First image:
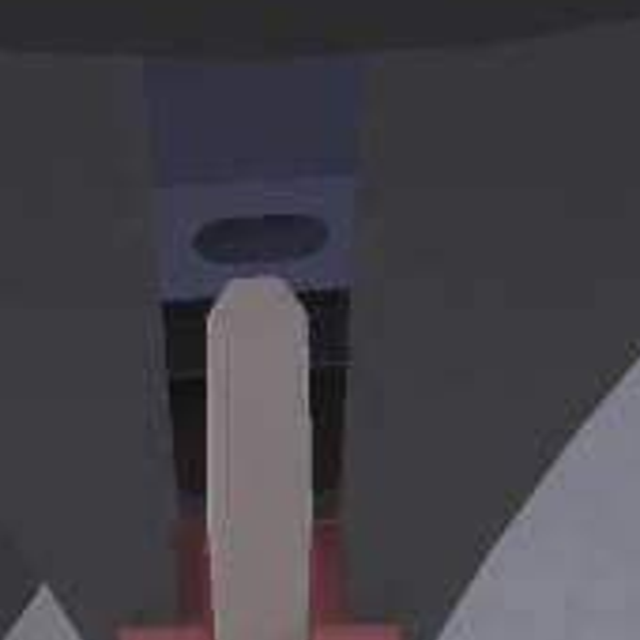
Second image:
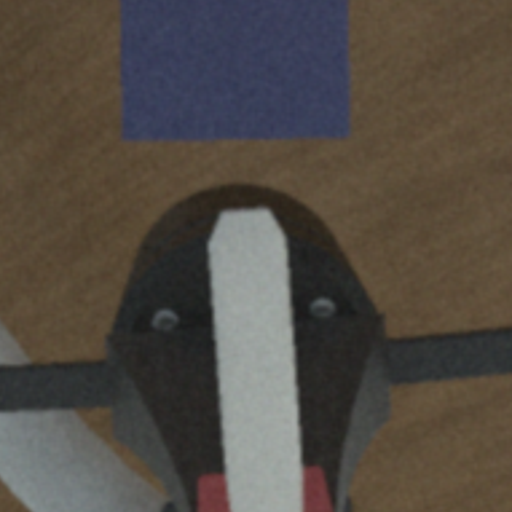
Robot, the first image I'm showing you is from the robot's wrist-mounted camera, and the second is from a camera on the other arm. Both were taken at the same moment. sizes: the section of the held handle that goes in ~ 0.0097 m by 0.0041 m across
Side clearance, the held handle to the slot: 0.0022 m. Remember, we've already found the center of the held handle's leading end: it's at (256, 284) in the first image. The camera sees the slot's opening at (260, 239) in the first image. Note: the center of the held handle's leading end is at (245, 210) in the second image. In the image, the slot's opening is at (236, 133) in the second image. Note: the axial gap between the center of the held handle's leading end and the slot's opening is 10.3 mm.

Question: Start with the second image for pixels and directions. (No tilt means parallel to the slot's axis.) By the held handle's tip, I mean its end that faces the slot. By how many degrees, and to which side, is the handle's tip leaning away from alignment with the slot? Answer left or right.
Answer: 3 degrees, left
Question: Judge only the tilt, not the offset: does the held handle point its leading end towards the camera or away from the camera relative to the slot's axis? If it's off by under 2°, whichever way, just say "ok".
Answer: ok
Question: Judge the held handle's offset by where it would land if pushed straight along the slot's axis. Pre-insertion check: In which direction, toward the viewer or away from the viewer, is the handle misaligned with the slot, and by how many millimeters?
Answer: Away from the viewer, 6.9 mm
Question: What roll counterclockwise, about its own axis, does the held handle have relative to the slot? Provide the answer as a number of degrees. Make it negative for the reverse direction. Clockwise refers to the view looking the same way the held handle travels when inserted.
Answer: -1
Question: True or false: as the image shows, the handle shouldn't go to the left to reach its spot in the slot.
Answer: False
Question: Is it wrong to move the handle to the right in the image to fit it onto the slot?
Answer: Yes
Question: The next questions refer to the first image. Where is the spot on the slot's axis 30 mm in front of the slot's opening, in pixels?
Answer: (281, 491)
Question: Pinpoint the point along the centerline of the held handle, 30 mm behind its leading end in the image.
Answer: (260, 554)
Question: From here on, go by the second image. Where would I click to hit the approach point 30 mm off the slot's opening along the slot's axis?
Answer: (240, 374)
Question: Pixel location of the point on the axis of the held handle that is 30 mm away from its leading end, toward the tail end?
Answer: (261, 437)
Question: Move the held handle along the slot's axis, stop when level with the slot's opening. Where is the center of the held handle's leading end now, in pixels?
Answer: (243, 130)
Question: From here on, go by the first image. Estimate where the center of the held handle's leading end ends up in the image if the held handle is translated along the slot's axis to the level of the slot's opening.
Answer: (249, 201)
